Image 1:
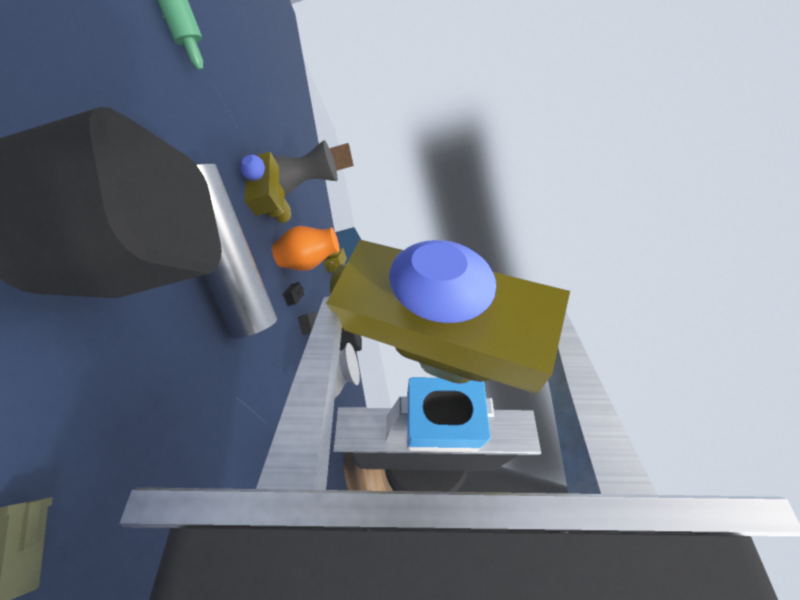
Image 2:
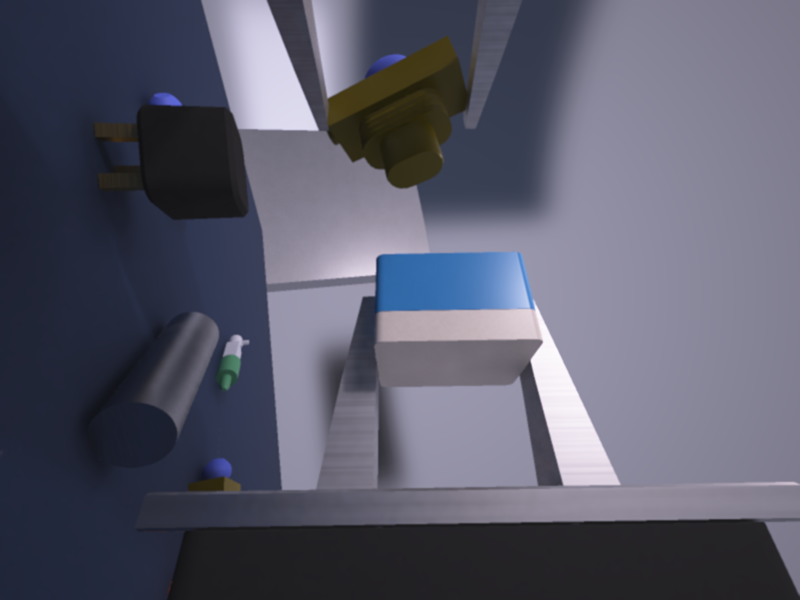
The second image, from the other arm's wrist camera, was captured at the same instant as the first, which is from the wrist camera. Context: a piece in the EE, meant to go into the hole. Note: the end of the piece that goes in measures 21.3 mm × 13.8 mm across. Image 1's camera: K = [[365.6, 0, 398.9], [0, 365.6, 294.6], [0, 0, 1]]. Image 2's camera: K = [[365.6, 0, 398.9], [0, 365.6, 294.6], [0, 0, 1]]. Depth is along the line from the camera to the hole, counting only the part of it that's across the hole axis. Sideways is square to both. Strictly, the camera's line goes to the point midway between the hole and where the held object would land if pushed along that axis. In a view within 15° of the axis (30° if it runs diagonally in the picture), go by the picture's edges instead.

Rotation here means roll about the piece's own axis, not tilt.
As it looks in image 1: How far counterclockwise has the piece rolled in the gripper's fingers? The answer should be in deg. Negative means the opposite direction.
-21
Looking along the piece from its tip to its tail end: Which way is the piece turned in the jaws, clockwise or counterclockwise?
Counterclockwise
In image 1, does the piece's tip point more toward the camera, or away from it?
Away
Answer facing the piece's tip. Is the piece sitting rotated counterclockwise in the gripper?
Yes
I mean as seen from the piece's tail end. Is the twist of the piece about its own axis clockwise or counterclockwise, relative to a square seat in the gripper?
Clockwise
